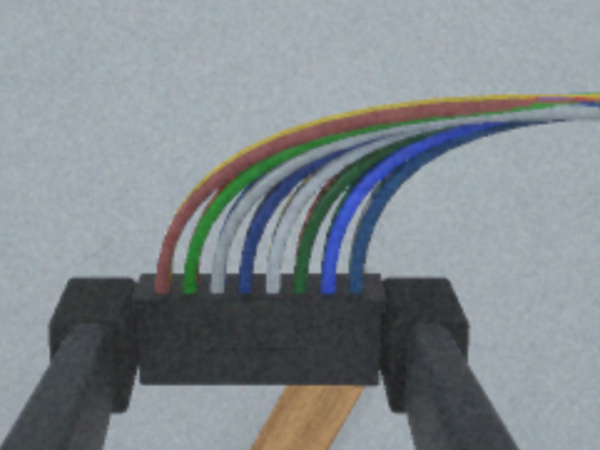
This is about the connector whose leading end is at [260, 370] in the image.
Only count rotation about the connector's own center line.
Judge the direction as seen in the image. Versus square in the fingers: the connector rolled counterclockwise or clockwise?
clockwise

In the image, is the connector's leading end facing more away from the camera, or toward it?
away
